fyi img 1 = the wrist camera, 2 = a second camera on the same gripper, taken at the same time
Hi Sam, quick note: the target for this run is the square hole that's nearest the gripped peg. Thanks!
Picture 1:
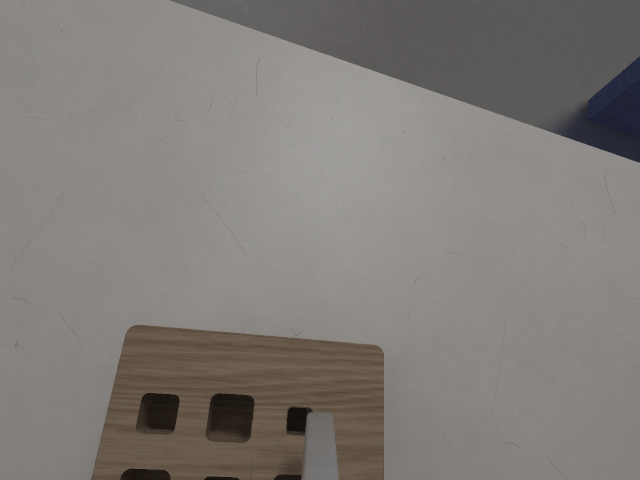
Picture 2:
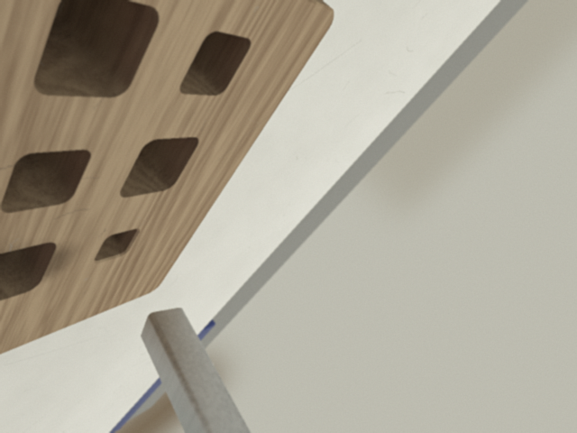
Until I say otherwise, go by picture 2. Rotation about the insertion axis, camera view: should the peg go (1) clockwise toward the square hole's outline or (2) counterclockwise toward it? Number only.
1
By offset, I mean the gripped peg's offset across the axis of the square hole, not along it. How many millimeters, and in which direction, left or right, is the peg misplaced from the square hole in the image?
2 mm, left
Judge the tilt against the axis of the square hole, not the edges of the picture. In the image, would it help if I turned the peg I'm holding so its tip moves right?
No
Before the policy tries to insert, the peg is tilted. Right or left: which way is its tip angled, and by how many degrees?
Right, 8 degrees
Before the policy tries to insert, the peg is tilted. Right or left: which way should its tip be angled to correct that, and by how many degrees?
Left, 8 degrees
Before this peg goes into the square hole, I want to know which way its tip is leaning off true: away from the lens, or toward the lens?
Away from the lens
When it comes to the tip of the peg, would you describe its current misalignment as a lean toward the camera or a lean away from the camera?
Away
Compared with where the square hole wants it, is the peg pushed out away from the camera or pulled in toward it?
Pushed out
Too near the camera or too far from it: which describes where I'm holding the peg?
Too far from it.
